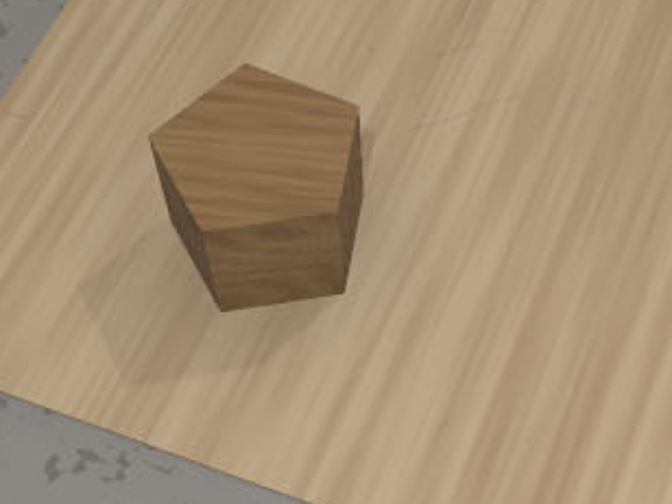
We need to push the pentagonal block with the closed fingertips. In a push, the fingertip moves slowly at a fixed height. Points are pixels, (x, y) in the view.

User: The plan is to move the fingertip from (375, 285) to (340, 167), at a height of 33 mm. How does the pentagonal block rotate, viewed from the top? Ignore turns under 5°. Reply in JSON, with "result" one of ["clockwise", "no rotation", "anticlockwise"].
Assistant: {"result": "anticlockwise"}
